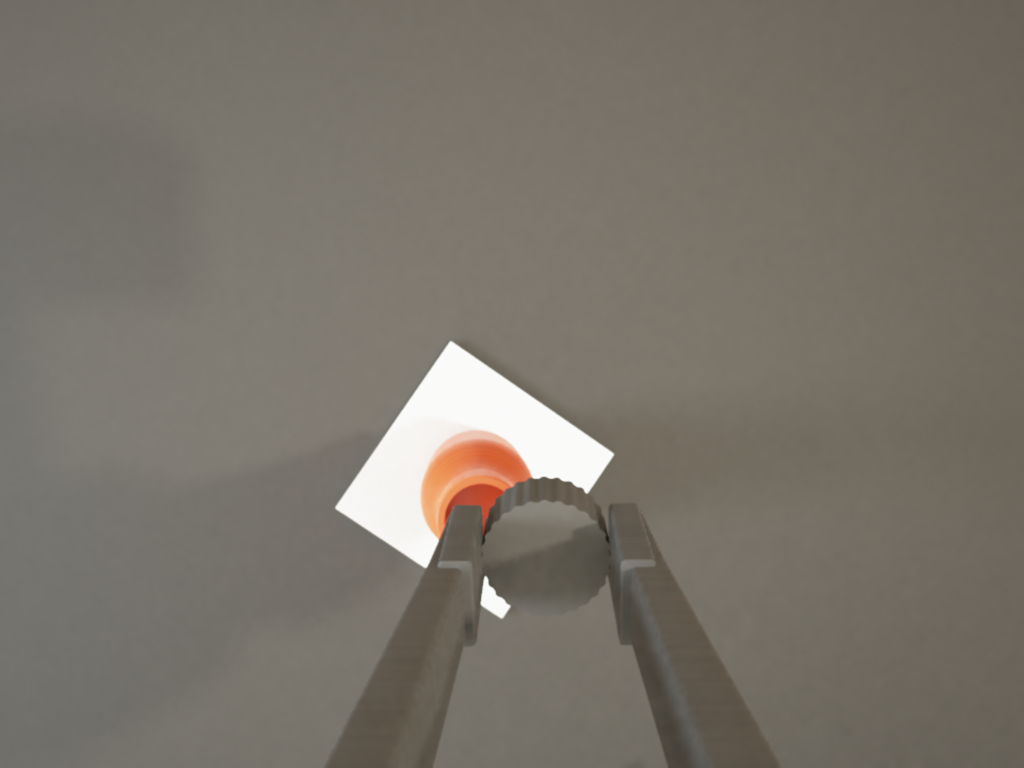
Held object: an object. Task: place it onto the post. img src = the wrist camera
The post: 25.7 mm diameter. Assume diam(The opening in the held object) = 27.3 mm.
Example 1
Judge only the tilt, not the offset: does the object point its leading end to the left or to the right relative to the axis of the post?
Right
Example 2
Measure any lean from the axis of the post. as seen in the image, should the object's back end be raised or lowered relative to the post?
it should be raised.
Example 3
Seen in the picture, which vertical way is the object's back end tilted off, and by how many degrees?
Down, 15.5°
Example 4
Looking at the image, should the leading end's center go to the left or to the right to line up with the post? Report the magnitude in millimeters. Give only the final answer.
Left, 16.5 mm
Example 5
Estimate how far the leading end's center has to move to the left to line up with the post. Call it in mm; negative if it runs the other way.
+16.5
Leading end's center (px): (545, 531)
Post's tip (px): (481, 520)
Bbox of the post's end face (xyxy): [437, 477, 523, 563]
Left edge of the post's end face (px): (437, 520)
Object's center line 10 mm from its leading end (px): (545, 551)
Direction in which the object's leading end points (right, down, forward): [0.04, -0.28, 0.96]
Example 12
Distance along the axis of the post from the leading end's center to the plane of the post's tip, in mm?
Unclear when looking along the axis: probably 6 to 27 mm. A side view would settle it.
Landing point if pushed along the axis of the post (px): (538, 518)
